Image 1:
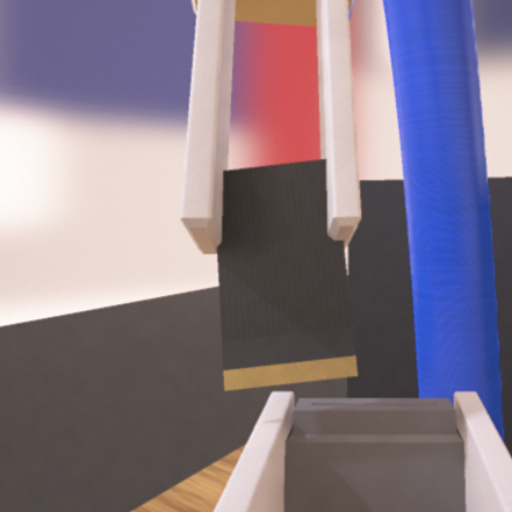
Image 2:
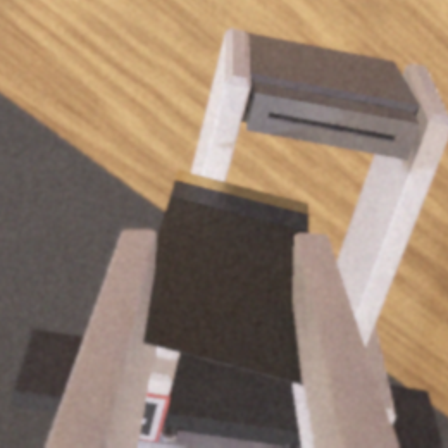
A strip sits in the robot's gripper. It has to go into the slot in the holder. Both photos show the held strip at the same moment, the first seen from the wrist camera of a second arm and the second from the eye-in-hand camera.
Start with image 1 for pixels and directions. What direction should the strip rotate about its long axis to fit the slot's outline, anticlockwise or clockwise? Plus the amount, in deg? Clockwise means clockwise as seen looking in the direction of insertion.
anticlockwise, 1°
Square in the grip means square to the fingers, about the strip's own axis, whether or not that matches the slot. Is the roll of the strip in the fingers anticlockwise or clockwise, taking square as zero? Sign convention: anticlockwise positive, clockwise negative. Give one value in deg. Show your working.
Across its tip, its midline runs from [227, 390] to [354, 375]
Square in the fingers, that would run from [225, 393] to [354, 373]
So it's rolled about 12° clockwise
=> -12
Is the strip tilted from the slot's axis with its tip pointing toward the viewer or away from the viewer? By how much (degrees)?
toward, 3°
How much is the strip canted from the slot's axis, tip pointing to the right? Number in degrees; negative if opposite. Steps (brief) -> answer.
Tip at [291, 383]
30 mm back along its center line: [279, 239]
If it were straight, that would be at [294, 238]
The difference has a component of 15.0 px to the left
At about 4.65 px/mm, that's 15.0 / 4.65 = 3.2 mm
Its back end leans asin(3.2 / 30) = 6° that way, so its tip points to the right
=> +6
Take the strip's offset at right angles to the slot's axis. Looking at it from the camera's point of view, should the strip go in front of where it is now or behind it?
behind
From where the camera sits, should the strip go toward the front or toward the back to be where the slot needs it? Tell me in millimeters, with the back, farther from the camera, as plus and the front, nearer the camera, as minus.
+11.7 mm
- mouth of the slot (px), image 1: [374, 404]
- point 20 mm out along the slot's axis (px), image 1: [374, 316]
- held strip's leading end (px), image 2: [242, 187]
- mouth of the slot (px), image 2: [333, 127]
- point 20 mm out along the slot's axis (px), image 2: [349, 181]
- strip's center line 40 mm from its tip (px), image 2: [225, 328]
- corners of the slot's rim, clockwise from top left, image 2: [269, 112], [397, 136], [395, 141], [268, 118]
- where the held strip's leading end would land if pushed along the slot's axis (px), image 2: [241, 165]
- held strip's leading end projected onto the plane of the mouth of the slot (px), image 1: [290, 424]
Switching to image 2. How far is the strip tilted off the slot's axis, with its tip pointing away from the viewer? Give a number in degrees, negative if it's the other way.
+5
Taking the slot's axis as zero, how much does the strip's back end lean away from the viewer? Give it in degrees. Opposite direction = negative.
-5
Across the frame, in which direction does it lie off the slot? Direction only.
left
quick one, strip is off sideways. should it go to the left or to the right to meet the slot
to the right
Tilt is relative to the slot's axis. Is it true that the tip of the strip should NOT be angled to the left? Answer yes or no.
no
